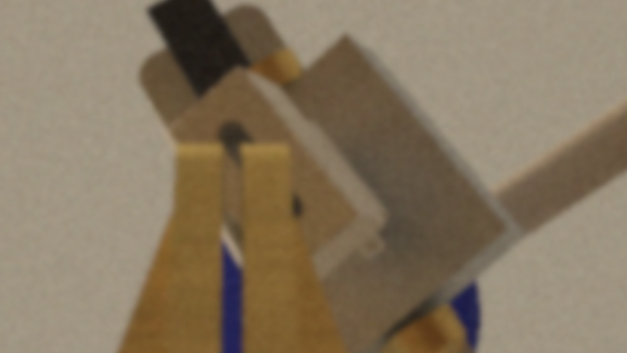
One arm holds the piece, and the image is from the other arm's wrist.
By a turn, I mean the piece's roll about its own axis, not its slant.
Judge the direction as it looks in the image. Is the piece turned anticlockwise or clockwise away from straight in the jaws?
Anticlockwise
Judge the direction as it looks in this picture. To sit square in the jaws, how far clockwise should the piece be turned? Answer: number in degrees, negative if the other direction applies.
7.9
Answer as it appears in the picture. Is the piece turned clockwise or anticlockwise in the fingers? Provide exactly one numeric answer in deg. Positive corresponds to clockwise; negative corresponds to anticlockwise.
-7.9
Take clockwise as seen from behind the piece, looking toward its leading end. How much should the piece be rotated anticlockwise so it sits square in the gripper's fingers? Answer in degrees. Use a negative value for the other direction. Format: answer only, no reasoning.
7.9
